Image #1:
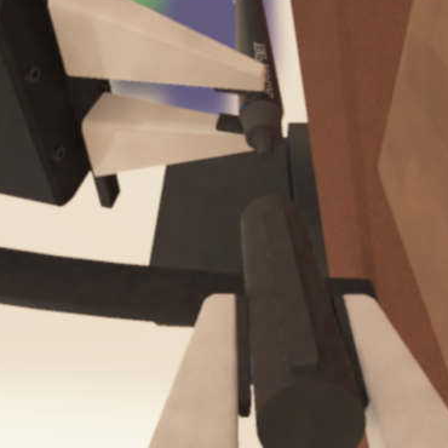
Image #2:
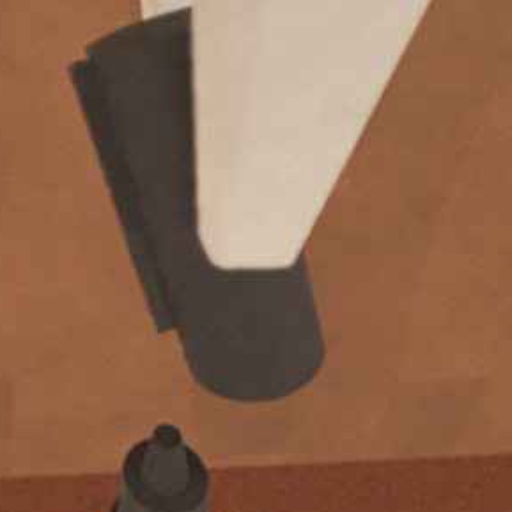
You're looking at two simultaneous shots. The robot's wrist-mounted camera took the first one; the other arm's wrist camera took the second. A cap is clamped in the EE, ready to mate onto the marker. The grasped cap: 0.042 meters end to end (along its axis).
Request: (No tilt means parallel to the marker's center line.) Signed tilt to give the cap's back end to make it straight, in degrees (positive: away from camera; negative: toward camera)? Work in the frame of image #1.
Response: +18°

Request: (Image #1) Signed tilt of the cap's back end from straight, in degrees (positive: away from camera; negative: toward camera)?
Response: -18°

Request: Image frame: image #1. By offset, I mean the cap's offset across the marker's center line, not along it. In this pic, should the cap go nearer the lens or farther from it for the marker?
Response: Nearer

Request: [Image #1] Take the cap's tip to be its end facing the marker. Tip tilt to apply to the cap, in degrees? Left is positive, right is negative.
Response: -3°
